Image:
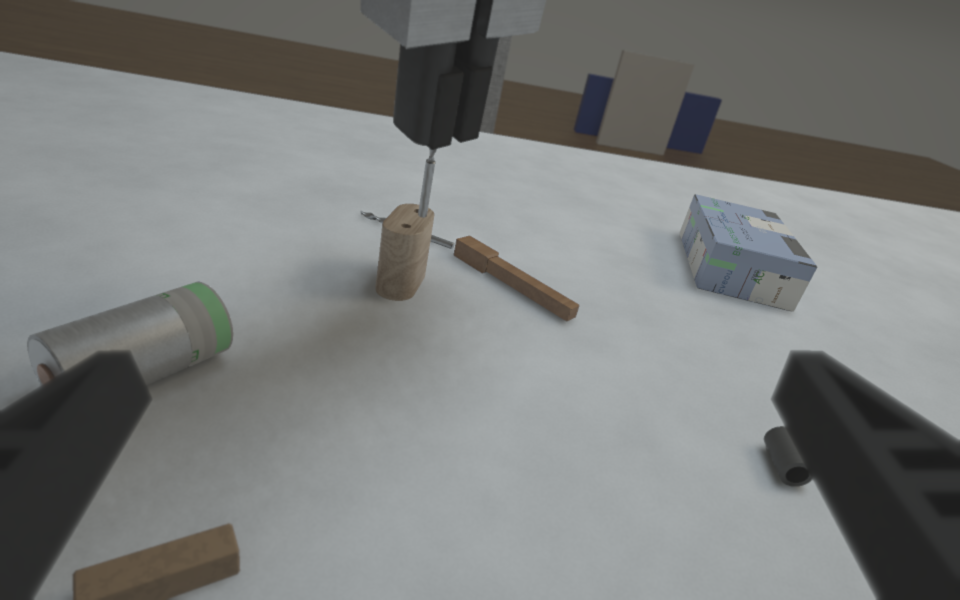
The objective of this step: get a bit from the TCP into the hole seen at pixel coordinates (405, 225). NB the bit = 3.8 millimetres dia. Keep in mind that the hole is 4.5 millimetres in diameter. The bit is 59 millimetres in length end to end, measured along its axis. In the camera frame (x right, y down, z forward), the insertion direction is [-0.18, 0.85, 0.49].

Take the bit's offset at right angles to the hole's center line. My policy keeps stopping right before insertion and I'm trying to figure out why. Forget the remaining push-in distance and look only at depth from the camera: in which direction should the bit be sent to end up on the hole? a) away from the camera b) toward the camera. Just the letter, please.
a
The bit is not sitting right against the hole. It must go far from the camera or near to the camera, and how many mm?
Far from the camera, by 7 mm.
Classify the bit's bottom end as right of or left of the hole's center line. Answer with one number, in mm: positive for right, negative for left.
+6
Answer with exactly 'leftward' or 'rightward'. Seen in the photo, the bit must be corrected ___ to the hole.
leftward
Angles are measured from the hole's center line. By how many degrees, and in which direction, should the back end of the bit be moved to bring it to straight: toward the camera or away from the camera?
15°, away from the camera
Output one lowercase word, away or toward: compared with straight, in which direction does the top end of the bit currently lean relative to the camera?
toward
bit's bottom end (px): (422, 215)
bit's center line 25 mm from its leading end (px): (430, 164)
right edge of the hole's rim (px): (411, 226)
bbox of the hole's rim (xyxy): [400, 223, 411, 228]
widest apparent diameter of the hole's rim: 10 px
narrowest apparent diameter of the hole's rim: 4 px
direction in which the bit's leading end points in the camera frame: [-0.19, 0.69, 0.70]
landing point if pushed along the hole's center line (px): (419, 234)
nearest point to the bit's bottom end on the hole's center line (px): (408, 206)
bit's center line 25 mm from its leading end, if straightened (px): (430, 156)
